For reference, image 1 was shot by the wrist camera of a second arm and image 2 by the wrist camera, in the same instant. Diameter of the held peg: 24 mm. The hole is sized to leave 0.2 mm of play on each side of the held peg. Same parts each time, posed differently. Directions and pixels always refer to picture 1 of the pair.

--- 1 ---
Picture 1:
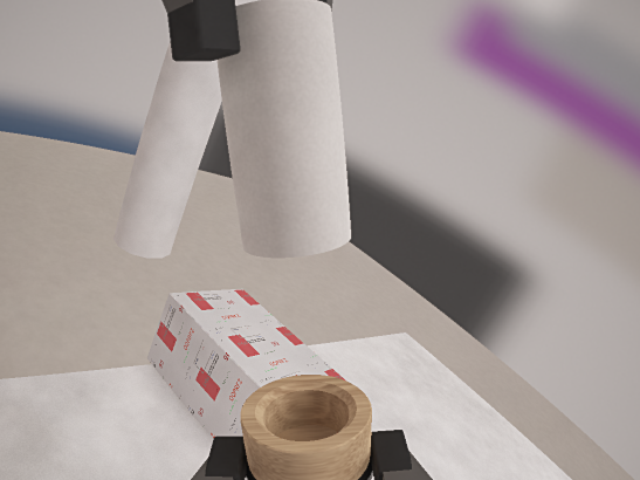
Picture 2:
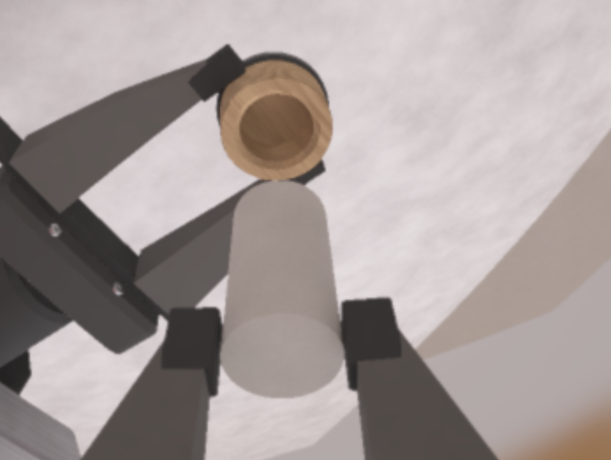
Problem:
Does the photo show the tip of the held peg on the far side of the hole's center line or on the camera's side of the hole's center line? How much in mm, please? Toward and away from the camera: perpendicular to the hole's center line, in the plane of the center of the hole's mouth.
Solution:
camera's side, 4 mm
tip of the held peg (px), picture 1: (296, 239)
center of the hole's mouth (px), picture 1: (305, 408)

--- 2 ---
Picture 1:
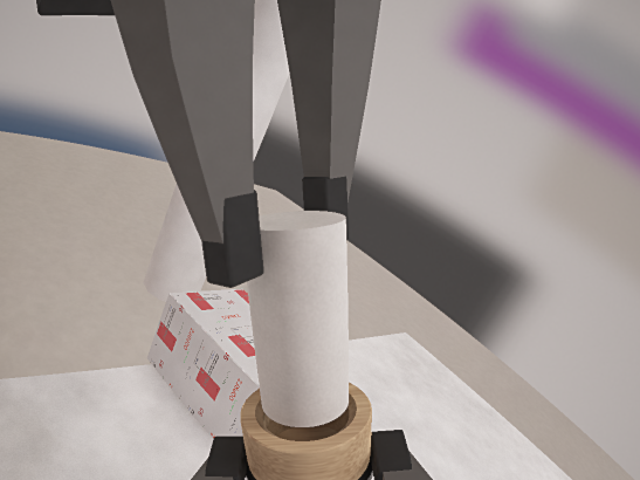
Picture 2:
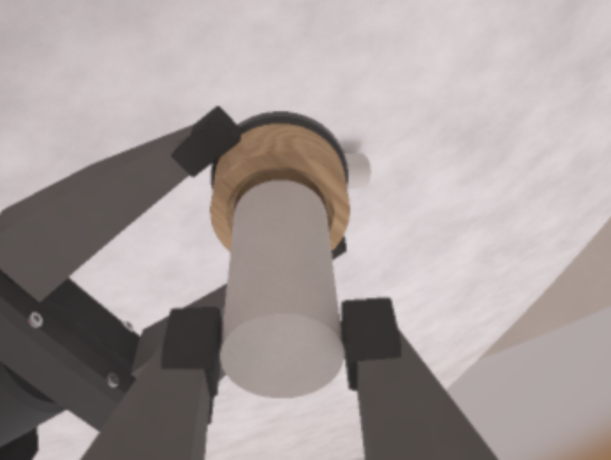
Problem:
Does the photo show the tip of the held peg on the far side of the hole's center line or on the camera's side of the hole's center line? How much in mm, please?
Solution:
0 mm
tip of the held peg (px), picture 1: (305, 400)
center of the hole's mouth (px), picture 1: (305, 408)
